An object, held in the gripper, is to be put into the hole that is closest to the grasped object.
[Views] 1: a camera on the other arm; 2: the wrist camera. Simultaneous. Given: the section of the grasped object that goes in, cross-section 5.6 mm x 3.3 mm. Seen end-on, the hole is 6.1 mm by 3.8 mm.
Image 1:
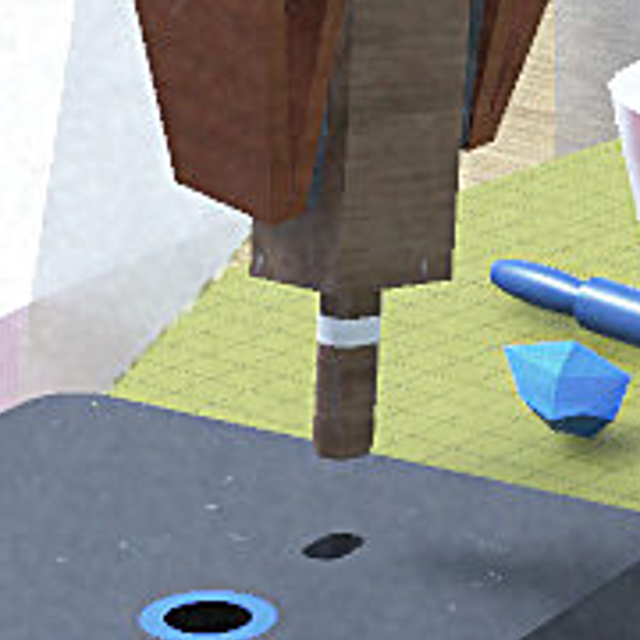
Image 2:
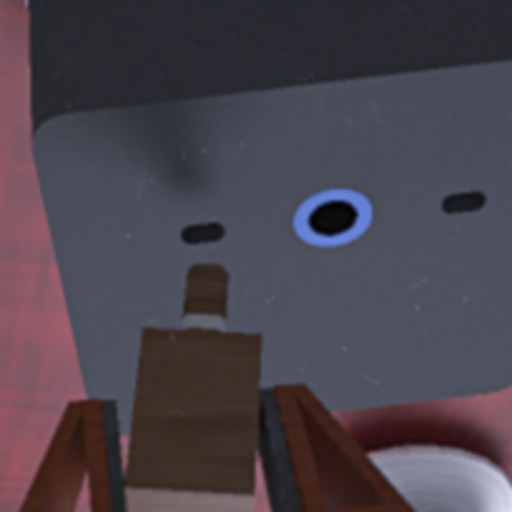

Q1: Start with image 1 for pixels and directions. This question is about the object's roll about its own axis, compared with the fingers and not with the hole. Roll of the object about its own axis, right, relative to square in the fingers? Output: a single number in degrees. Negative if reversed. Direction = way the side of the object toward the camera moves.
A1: 0
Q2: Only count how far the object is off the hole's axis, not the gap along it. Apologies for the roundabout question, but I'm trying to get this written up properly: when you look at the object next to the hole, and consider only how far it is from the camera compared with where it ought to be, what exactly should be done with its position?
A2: Move it farther from the camera
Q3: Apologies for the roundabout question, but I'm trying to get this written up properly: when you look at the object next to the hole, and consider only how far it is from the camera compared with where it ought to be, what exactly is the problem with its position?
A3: It's too close to the camera
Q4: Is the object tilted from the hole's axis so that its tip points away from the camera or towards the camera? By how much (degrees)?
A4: Towards, 7°
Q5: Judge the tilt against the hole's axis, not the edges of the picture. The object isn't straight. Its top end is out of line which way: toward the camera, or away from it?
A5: away
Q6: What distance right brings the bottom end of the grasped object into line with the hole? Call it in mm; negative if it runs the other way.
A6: -1.0
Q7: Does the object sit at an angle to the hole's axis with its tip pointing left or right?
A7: Left
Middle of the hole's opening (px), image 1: (333, 546)
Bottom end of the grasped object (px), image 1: (342, 454)
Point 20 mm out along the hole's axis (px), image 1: (324, 312)
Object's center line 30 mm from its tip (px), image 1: (363, 77)
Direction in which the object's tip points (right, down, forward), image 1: [-0.11, 0.92, 0.37]
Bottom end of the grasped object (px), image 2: (208, 270)
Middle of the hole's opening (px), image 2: (202, 233)
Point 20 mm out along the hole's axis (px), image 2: (217, 343)
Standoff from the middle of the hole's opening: 8.3 mm
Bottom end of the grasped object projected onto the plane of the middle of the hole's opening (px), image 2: (202, 227)
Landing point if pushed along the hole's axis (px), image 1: (346, 549)
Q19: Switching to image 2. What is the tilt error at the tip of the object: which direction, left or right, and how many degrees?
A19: Right, 9°
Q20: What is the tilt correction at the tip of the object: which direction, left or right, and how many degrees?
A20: Left, 9°
